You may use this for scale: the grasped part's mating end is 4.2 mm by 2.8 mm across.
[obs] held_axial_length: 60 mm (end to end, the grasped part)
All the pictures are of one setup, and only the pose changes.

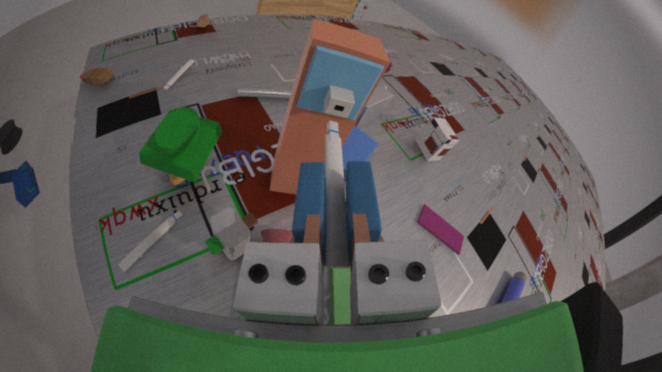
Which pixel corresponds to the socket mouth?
(339, 108)
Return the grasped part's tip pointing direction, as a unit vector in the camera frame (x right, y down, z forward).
[-0.01, -0.86, 0.51]
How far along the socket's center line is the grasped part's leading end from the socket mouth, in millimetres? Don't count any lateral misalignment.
7.9 mm

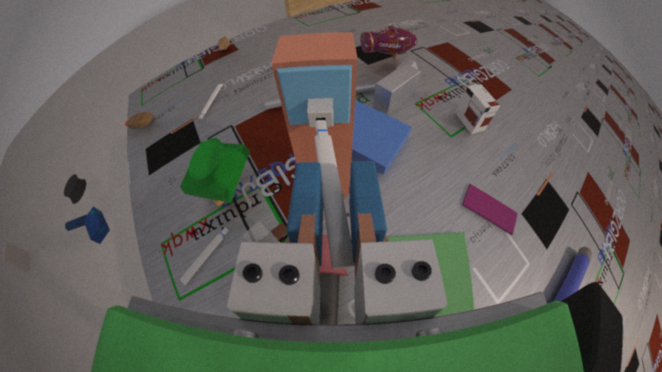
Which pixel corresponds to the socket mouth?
(320, 119)
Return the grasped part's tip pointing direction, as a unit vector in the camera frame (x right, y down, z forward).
[-0.13, -0.87, 0.48]
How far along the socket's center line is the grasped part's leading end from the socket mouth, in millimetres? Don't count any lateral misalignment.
4.2 mm

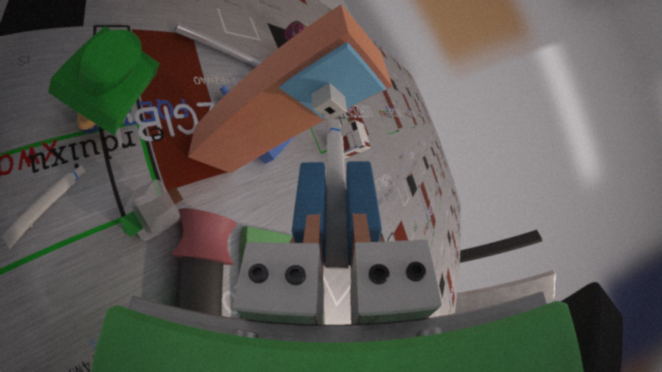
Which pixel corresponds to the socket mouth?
(329, 110)
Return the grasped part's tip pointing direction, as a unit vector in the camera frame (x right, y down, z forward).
[0.01, -0.88, 0.47]
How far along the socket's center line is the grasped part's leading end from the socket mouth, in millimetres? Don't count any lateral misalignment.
2.0 mm

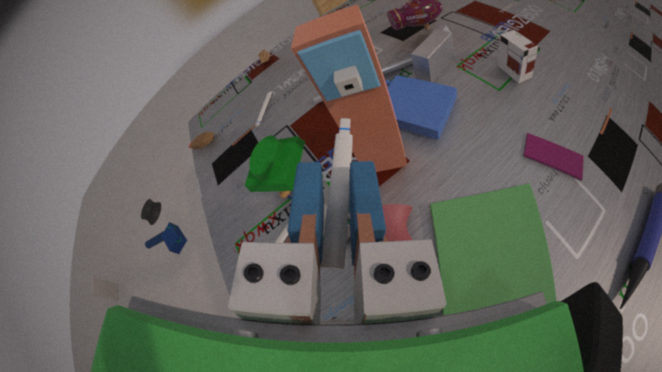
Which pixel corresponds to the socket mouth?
(348, 86)
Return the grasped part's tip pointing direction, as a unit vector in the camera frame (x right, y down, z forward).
[0.11, -0.89, 0.45]
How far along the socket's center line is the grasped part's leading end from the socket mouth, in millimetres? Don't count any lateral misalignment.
20.6 mm

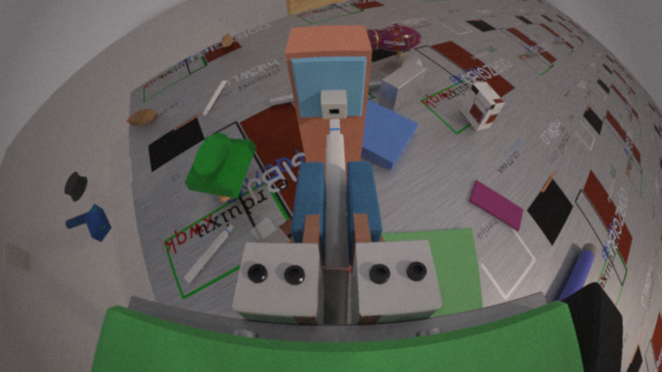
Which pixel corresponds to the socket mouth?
(334, 111)
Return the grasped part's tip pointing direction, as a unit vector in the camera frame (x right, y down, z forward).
[0.01, -0.88, 0.47]
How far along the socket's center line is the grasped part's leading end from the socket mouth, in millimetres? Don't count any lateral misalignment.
5.9 mm

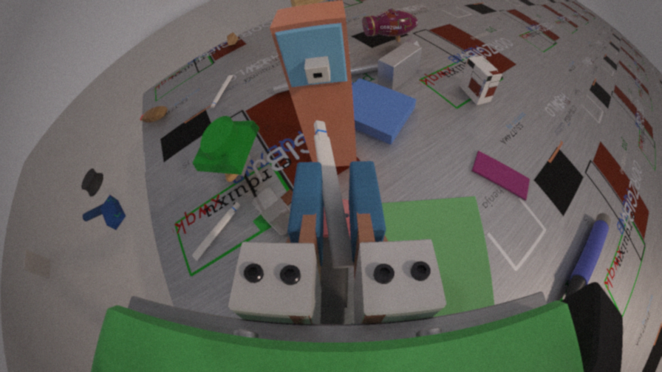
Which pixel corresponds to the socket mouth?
(317, 75)
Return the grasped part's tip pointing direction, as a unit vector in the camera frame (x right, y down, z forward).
[-0.14, -0.86, 0.49]
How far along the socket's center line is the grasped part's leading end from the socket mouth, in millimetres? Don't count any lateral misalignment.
26.5 mm

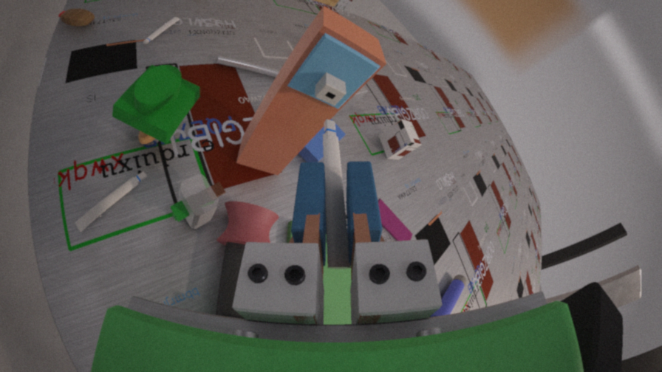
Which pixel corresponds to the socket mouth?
(330, 95)
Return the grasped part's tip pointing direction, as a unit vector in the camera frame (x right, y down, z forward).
[-0.04, -0.87, 0.49]
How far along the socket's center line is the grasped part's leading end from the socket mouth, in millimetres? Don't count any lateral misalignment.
16.4 mm

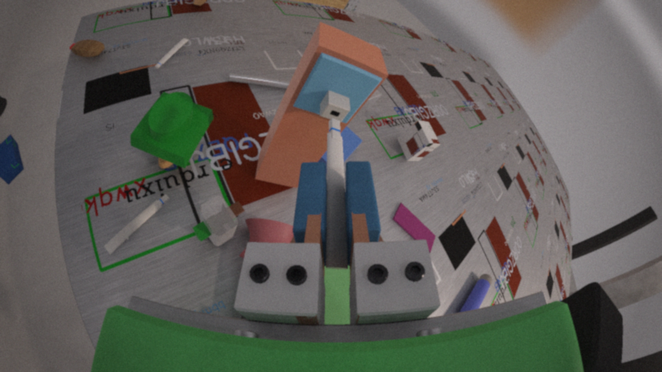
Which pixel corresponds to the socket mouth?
(334, 113)
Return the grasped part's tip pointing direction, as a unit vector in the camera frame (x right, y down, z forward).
[0.01, -0.88, 0.47]
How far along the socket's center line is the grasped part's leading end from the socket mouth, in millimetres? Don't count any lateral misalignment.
10.6 mm
